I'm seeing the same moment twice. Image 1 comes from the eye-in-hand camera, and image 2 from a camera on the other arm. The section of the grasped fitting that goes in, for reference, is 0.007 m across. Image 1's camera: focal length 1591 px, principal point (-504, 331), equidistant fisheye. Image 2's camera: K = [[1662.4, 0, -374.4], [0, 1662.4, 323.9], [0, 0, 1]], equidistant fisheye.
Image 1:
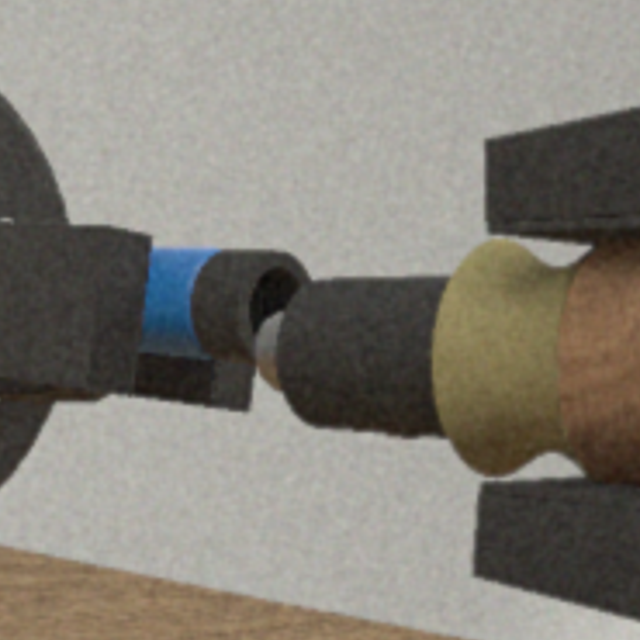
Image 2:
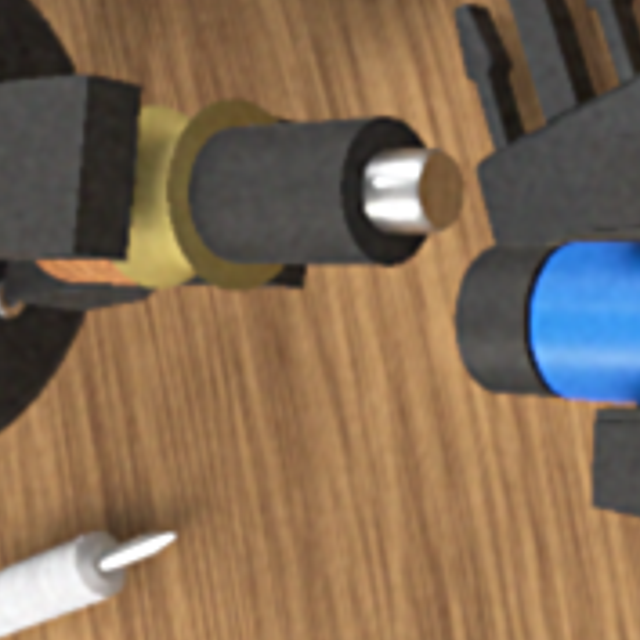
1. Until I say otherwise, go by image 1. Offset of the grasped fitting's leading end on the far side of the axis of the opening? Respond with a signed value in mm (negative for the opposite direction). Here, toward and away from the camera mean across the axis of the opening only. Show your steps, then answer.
Image 1: tip at (279, 352), opening at (277, 308)
Image 2: tip at (441, 190), opening at (502, 318)
Let g be the gap along the axis, d the offset away from image 1's camera, and s the offset downward in image 1
s ≈ 3.9 mm
In image 1 it looks 0.4 mm out along the axis: 0.72 g + 0.69 d - 0.01 s = 0.4
In image 2 it looks -10.3 mm across the axis (down is positive): 1.0 d + 0.05 s = -10.3
Solving: g = 10.7 mm, d = -10.5 mm
Answer: -10.5
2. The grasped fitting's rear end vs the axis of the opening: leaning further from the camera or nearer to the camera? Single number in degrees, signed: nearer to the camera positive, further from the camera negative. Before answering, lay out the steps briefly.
Tip at (279, 352)
30 mm back along its center line: (555, 360)
If it were straight, that would be at (557, 381)
The difference has a component of 3.7 px nearer to the camera
At about 7.05 px/mm, that's 3.7 / 7.05 = 0.5 mm
Its rear end leans asin(0.5 / 30) = 1° that way, so its tip points further from the camera
Answer: 1
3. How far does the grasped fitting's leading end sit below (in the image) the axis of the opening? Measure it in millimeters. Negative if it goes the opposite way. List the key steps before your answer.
Tip at (279, 352), opening at (277, 308)
Gap along the axis ≈ 10.6 mm
Pushed straight in, it lands at (197, 343)
Its miss has a component of 41.9 px toward the bottom of the picture
Scale that way ≈ 10.69 px/mm
Offset = 41.9 / 10.69 = 3.9 mm
Answer: 3.9
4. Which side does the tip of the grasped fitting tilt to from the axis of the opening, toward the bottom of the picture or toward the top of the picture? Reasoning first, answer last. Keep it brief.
Tip at (279, 352)
30 mm back along its center line: (555, 360)
If it were straight, that would be at (557, 381)
The difference has a component of 21.0 px toward the top of the picture
At about 13.8 px/mm, that's 21.0 / 13.8 = 1.5 mm
Its rear end leans asin(1.5 / 30) = 3° that way, so its tip points toward the bottom of the picture
Answer: down
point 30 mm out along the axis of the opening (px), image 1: (526, 327)
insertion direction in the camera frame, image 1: [-0.31, -0.06, 0.95]
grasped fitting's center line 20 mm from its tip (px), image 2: (274, 194)
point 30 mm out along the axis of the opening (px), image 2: (249, 312)
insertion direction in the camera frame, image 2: [0.33, 0.02, -0.94]
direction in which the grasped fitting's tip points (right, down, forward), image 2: [0.38, 0.04, -0.92]
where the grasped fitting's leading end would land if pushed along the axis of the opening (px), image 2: (539, 185)
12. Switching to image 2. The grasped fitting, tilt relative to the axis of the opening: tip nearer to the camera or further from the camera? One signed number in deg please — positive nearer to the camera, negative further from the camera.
-3
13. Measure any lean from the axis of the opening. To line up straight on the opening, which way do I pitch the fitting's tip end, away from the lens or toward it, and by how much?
Toward the lens, 3°
